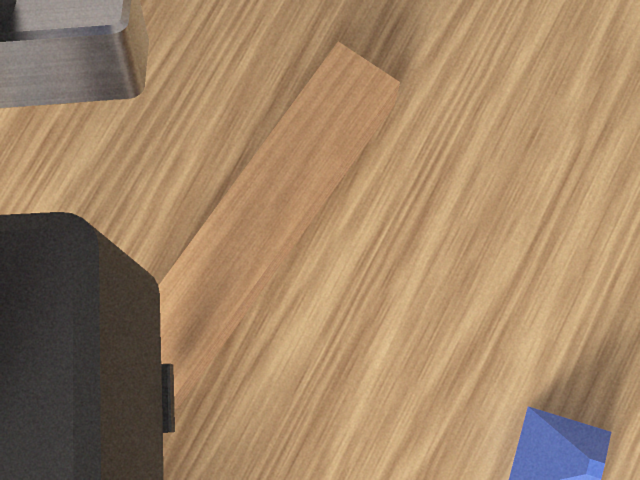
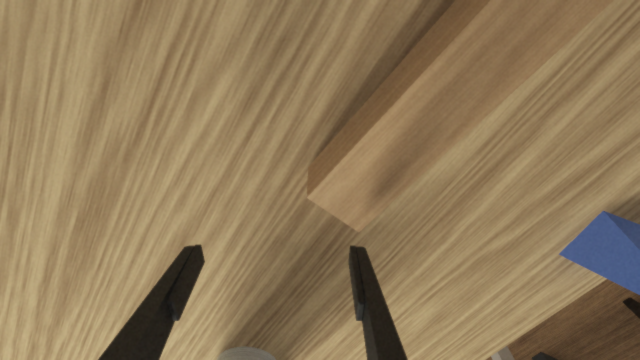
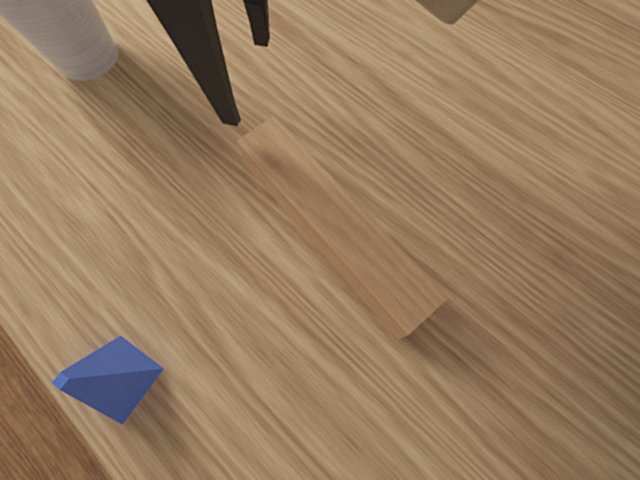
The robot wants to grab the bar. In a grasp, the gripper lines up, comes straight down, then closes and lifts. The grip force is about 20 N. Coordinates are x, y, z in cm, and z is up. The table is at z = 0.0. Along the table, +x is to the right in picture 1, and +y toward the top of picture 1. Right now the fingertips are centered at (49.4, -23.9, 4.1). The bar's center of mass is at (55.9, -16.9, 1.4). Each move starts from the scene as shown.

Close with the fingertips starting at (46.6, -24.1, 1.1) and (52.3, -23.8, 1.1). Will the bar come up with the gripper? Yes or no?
No

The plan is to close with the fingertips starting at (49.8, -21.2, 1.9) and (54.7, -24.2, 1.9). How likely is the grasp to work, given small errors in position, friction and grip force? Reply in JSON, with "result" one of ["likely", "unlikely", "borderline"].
{"result": "likely"}

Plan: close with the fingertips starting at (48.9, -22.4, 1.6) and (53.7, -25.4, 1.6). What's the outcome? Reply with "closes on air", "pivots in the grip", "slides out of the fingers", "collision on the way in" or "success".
closes on air

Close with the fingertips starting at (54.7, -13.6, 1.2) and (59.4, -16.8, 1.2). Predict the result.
It's held firmly, and lifts cleanly.

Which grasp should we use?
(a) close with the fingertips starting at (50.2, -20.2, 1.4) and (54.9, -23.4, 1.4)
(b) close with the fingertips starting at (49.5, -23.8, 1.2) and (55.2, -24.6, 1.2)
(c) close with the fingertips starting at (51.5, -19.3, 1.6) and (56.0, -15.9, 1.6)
(a)

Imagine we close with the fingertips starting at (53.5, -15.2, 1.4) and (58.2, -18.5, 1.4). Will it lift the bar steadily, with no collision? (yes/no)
yes

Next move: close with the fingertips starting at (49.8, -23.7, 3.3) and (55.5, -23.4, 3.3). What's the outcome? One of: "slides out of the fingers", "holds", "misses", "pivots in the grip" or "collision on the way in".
misses

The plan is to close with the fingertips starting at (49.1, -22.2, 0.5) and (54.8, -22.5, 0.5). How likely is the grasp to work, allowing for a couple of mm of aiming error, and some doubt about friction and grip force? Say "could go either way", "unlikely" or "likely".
could go either way

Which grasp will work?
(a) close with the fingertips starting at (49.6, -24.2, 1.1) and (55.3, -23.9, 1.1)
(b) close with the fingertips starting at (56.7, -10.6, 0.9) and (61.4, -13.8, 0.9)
(b)

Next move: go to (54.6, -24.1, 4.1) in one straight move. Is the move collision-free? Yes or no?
Yes

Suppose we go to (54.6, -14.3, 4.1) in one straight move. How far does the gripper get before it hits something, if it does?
All the way

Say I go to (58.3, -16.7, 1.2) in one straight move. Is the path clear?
No
